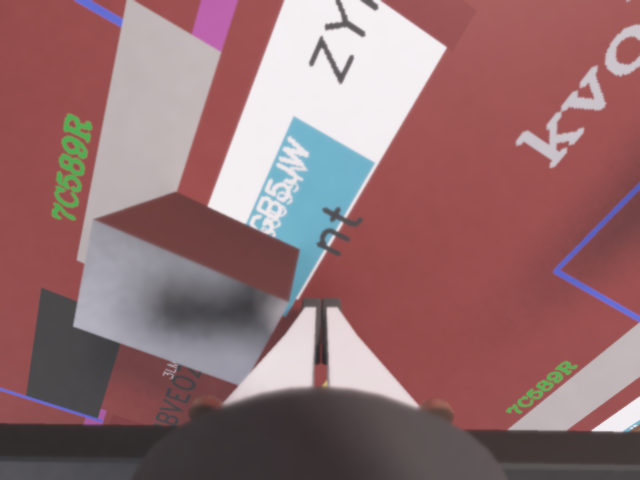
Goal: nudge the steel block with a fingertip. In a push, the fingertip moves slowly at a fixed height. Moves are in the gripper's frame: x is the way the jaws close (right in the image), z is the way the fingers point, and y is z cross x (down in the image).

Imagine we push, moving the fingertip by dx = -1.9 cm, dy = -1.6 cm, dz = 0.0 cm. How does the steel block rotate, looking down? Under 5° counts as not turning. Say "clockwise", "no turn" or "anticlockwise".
anticlockwise

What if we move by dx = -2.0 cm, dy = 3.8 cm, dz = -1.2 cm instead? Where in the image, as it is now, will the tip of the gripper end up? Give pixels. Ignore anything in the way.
(266, 410)
